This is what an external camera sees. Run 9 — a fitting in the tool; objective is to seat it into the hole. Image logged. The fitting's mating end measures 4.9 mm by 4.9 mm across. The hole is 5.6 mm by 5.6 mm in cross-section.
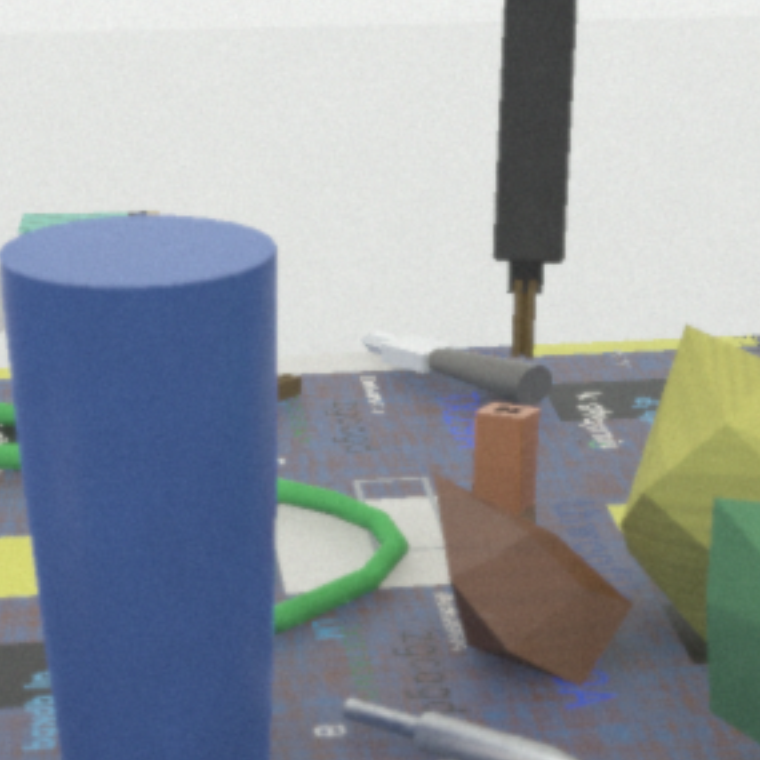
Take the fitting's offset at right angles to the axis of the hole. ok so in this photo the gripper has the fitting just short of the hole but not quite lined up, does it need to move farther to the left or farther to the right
farther to the left
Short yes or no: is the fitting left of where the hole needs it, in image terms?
No
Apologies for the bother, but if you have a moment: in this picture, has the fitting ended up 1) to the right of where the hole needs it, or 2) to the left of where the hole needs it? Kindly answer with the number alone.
1
